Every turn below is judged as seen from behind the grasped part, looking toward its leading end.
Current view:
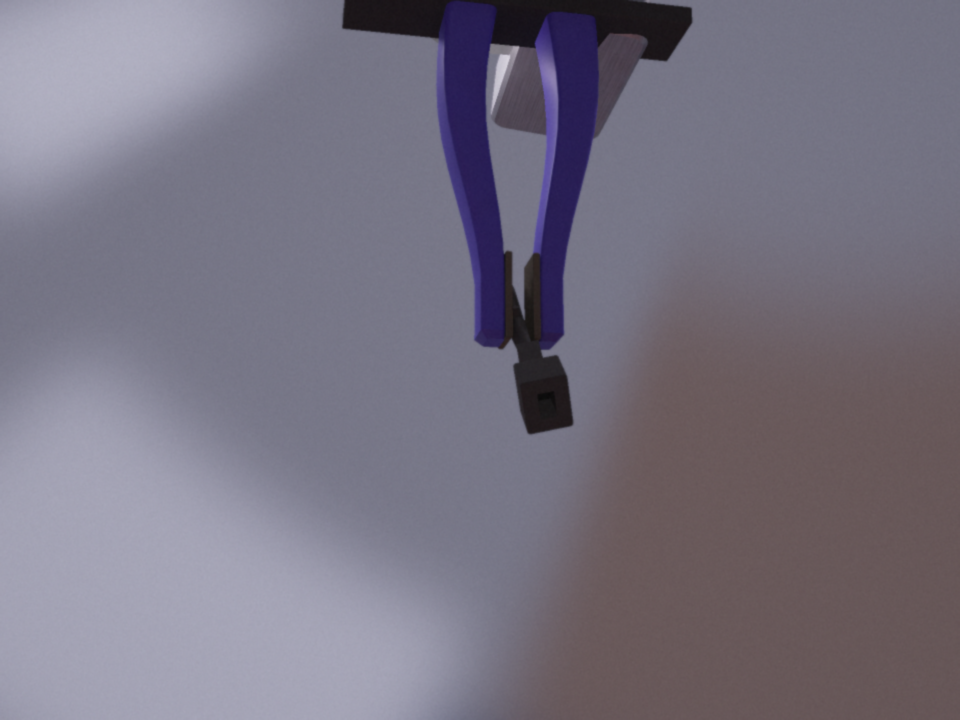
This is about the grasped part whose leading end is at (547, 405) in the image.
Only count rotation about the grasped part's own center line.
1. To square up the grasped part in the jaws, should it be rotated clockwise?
No
